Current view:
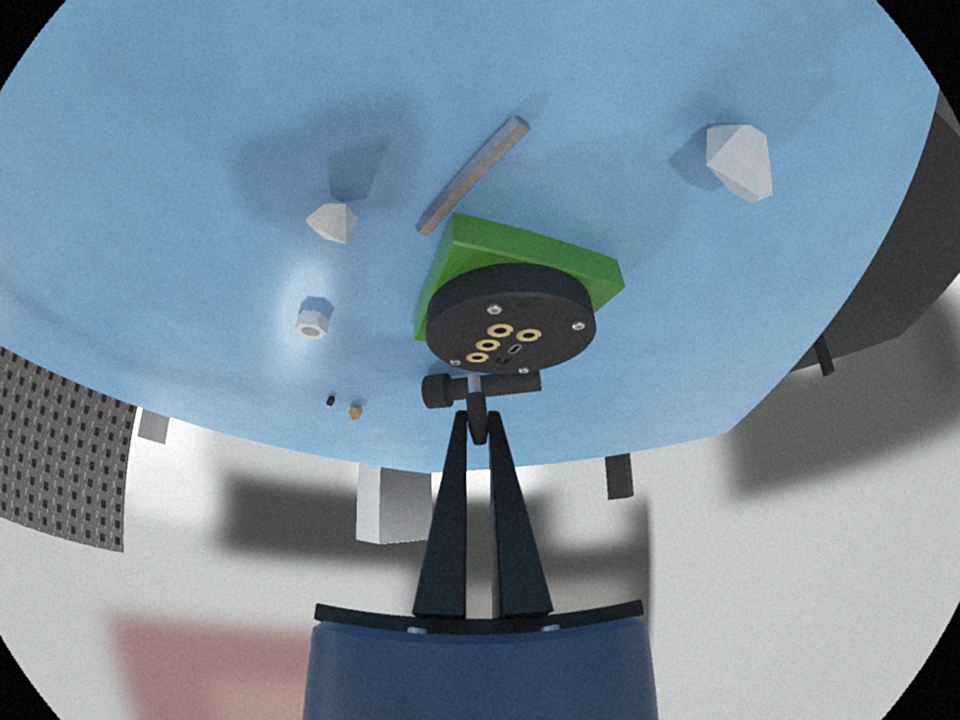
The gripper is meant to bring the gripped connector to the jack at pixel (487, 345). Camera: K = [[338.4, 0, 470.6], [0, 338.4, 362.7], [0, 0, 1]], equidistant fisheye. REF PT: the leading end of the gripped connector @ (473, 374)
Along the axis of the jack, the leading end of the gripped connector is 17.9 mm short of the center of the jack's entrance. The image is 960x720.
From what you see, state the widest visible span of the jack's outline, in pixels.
12
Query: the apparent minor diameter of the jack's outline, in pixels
5
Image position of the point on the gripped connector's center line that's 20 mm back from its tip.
(477, 414)
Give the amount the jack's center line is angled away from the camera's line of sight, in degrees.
64
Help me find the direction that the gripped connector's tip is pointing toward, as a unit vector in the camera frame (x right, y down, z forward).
[-0.08, -0.85, 0.52]
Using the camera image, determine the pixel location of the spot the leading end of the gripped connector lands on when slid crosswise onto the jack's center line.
(489, 378)
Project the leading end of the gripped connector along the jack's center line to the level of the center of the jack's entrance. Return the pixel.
(472, 339)
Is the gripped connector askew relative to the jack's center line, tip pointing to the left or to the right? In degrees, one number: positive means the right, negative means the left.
-4
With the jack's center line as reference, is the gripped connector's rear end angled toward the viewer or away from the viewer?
Toward
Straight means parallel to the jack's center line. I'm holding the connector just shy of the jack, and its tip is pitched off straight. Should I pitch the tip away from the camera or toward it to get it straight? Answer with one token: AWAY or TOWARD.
TOWARD
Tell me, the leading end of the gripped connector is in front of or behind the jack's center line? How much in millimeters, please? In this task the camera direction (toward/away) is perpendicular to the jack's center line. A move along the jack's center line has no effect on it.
6 mm in front
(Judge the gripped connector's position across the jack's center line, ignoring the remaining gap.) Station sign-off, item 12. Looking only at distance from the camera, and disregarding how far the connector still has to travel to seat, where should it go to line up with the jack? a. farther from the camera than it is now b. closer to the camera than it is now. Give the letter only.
a
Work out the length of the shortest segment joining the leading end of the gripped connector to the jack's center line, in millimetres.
10
